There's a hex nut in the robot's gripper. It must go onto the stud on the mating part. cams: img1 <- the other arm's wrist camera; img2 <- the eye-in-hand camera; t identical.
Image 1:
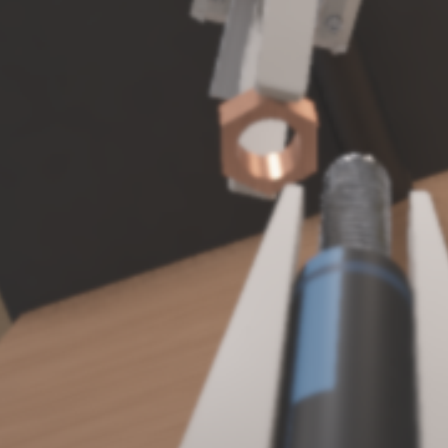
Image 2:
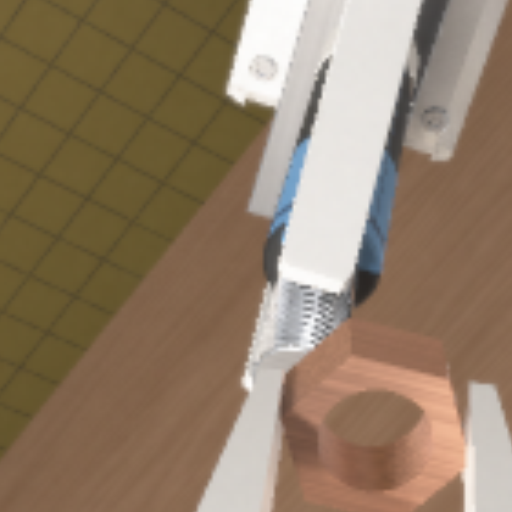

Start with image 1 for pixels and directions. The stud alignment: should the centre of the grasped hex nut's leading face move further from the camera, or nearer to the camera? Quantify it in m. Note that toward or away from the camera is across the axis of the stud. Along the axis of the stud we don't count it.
0.0081 m nearer
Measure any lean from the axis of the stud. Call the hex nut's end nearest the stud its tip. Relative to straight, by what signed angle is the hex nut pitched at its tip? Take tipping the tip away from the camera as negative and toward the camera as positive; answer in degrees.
+6°
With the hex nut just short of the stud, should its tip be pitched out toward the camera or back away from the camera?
Back away from the camera
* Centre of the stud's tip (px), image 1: [357, 182]
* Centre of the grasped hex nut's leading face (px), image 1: [269, 149]
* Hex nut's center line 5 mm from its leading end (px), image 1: [267, 136]
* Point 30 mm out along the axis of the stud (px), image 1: [361, 87]
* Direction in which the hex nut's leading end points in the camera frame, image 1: [0.12, 0.38, -0.92]
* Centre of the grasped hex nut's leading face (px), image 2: [371, 397]
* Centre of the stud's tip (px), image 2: [293, 382]
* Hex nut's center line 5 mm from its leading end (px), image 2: [374, 422]
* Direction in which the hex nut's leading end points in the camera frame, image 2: [0.00, -0.39, 0.92]
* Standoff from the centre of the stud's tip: 0.0192 m
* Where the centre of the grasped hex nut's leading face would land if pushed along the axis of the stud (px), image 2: [388, 294]
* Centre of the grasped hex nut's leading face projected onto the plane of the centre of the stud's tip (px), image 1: [257, 214]
